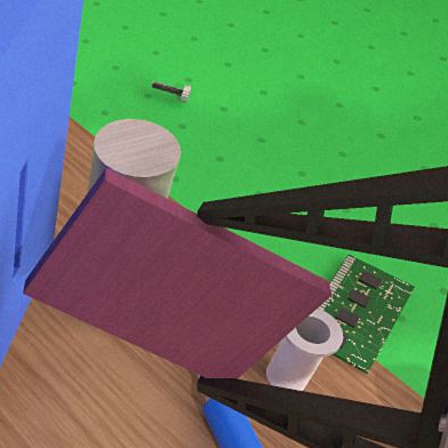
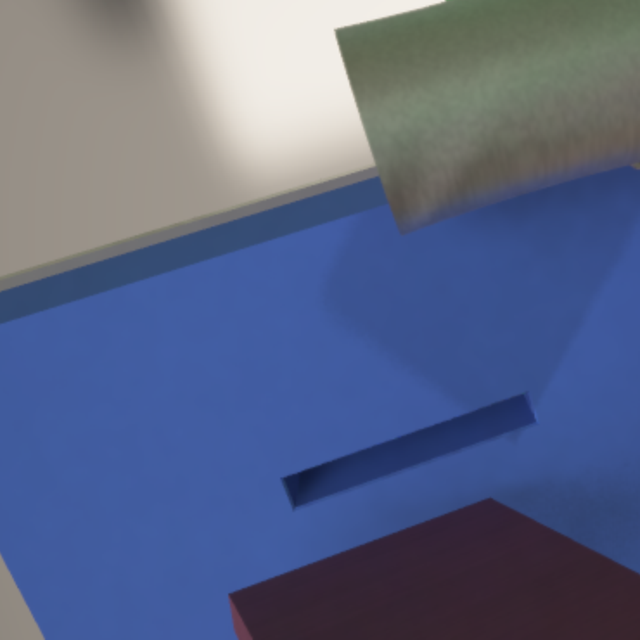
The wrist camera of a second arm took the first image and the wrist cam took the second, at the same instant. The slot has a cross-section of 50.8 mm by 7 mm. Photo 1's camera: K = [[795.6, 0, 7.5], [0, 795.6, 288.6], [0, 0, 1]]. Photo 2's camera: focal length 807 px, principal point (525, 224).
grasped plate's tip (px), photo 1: (61, 234)
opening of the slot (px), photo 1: (20, 224)
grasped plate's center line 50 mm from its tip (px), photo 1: (202, 302)
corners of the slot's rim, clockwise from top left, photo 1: (28, 157), (20, 268), (13, 282), (20, 172)
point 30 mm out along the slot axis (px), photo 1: (110, 251)
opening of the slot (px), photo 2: (413, 450)
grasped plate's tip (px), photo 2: (372, 558)
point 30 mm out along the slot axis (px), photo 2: (424, 537)
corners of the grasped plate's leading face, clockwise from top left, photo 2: (227, 593), (489, 497), (494, 528), (234, 630)
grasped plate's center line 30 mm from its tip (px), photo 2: (440, 618)
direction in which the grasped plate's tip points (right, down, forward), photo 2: [-0.50, 0.05, 0.86]
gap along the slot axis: 16 mm
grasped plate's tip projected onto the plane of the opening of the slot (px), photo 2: (371, 510)
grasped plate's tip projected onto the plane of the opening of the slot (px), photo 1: (11, 219)
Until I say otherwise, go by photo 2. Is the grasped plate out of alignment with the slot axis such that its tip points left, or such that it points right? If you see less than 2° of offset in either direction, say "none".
left
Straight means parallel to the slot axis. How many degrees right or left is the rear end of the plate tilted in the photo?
20° right.
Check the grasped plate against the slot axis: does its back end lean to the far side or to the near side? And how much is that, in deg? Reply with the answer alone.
near side, 14°
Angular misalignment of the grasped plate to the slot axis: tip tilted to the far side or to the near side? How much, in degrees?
far side, 14°
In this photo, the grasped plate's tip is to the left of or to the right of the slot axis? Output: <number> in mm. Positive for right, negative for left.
-9
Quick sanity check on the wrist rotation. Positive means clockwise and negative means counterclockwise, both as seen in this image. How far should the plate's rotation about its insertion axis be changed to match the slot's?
-11°
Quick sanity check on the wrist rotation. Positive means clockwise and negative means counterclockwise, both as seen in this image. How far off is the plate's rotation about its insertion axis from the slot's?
11°
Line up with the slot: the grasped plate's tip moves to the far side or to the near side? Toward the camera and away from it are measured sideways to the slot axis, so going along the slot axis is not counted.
near side
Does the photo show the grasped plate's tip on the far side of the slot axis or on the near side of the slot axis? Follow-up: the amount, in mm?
far side, 12 mm
